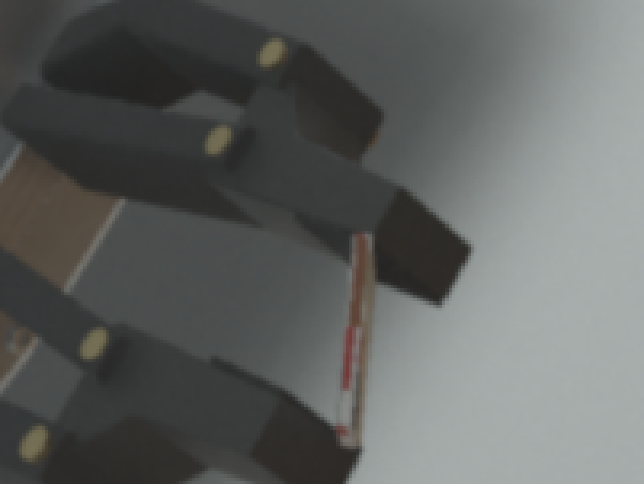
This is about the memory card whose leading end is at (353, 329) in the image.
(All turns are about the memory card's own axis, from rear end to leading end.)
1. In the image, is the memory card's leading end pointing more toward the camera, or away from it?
toward
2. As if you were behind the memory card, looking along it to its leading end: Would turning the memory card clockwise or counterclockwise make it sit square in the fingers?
counterclockwise
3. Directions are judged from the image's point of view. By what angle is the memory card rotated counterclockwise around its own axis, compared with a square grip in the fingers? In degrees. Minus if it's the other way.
+25
